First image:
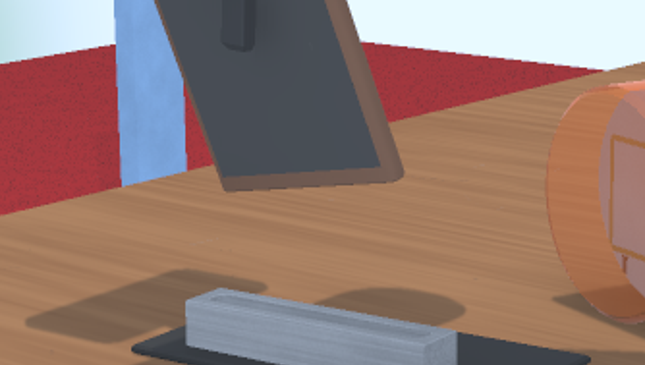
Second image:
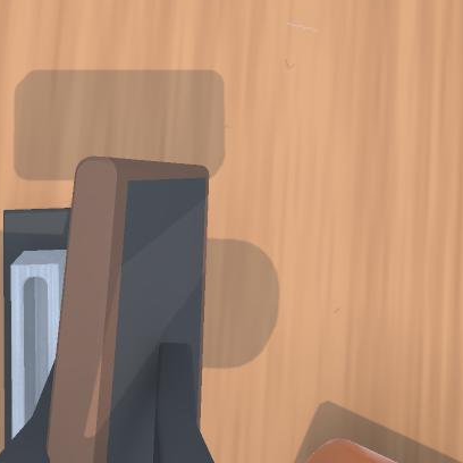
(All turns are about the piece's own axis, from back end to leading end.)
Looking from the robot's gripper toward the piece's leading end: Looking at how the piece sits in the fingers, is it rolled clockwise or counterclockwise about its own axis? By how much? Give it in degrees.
Clockwise, 1°

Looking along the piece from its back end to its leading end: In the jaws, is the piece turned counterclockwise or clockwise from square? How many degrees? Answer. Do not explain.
Clockwise, 1°

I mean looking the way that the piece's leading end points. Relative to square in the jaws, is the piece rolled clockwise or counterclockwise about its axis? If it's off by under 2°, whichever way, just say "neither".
neither
